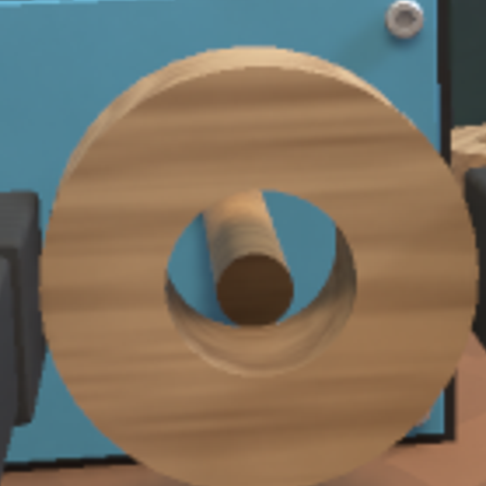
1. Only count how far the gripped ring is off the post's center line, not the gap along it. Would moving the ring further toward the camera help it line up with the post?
No
